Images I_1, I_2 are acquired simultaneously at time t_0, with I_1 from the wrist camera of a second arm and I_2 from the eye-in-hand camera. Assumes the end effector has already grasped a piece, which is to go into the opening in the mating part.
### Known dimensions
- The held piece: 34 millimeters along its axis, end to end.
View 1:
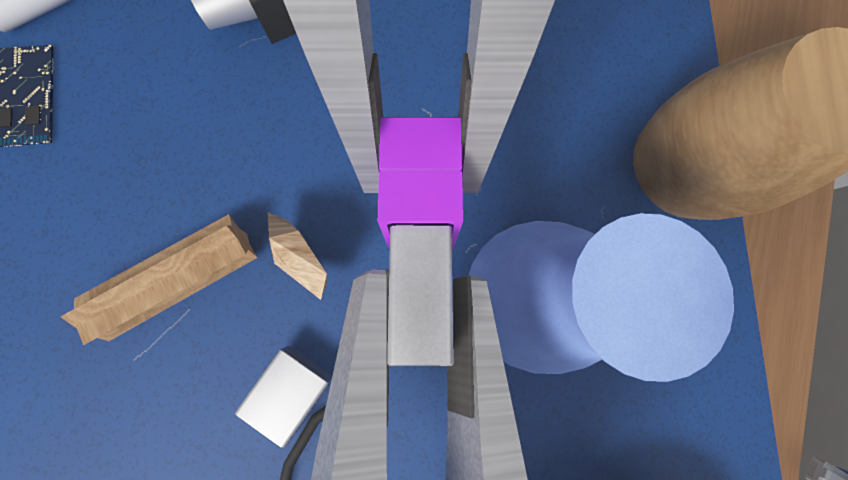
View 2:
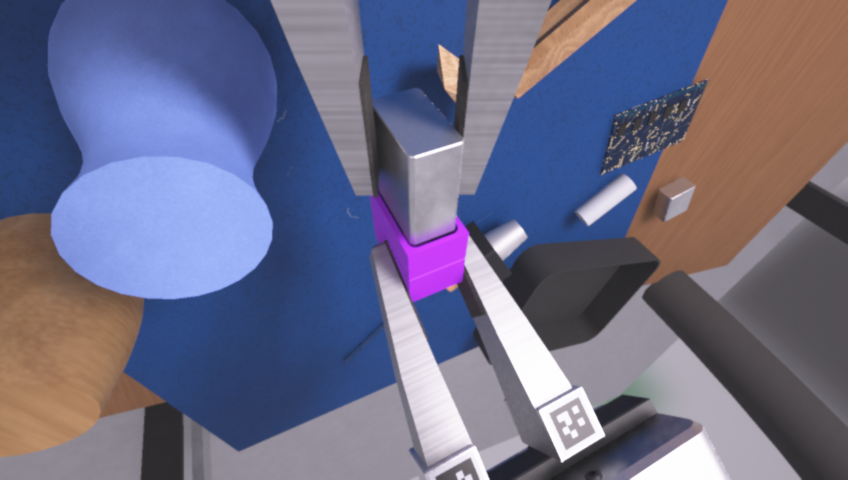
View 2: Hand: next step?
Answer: It's lined up and straight, so slide it straight in.
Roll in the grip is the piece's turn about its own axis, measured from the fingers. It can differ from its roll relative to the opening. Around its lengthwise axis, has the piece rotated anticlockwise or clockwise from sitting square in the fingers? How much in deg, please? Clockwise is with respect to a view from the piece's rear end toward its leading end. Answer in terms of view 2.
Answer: Anticlockwise, 25°
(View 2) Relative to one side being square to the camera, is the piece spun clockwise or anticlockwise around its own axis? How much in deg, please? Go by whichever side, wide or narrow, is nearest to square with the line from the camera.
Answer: Anticlockwise, 25°
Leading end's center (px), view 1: (421, 237)
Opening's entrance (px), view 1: (420, 236)
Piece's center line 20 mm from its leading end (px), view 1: (420, 307)
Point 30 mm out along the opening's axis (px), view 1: (420, 344)
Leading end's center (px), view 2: (415, 208)
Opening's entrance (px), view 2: (416, 208)
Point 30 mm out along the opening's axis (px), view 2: (415, 133)
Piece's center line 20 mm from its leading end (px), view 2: (415, 161)
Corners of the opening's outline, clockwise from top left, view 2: (375, 188), (420, 173), (461, 230), (411, 249)
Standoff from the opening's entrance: 0.2 mm
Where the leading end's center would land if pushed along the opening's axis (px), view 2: (415, 208)
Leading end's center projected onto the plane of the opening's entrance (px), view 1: (421, 236)
